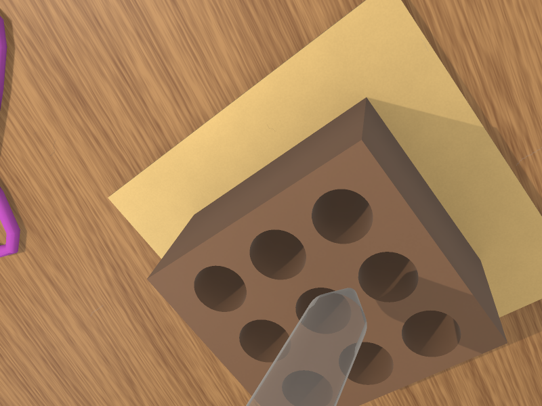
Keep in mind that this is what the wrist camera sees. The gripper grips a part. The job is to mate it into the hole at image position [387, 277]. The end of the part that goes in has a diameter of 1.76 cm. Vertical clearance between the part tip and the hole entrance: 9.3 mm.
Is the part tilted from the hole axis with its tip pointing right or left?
Right
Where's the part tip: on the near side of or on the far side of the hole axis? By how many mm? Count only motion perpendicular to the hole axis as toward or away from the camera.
1 mm to the far side
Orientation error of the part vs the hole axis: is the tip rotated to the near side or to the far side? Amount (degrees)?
4° to the far side
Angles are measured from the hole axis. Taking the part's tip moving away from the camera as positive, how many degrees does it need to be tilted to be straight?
-4°
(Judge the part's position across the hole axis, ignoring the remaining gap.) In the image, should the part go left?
No
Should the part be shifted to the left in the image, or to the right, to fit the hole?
It should be shifted to the right.
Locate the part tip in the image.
(349, 294)
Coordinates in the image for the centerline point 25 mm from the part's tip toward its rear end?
(327, 338)
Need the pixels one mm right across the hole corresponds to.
3.2
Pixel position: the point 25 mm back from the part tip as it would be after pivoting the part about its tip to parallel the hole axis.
(344, 346)
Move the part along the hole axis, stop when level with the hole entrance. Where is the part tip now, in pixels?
(351, 278)
